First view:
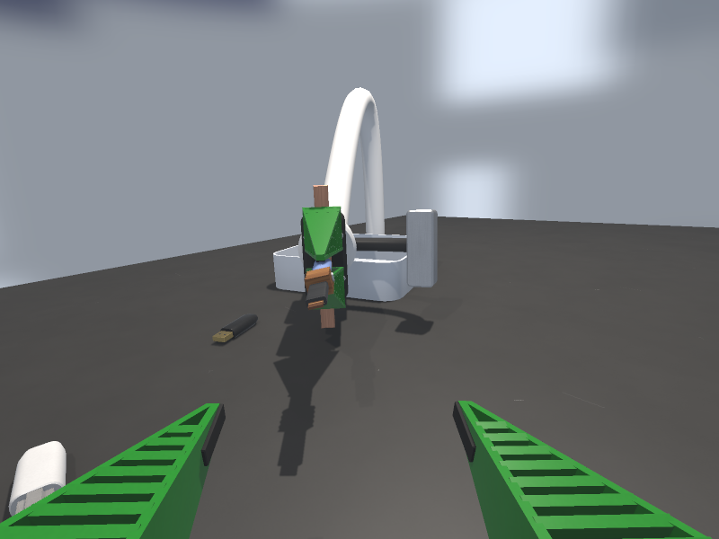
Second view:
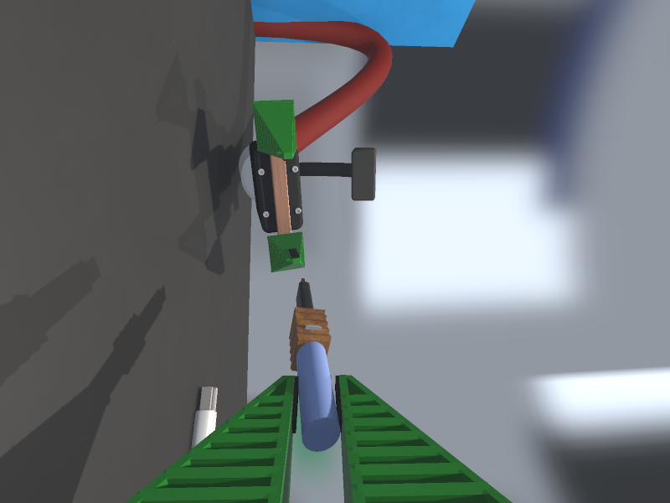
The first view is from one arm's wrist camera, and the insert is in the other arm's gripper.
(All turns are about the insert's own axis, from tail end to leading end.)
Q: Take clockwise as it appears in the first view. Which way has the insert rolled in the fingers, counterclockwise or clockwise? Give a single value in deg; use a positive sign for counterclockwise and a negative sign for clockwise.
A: 11

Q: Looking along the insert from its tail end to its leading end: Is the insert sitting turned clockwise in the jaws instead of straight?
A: Yes

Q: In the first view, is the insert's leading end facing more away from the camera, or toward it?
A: Toward
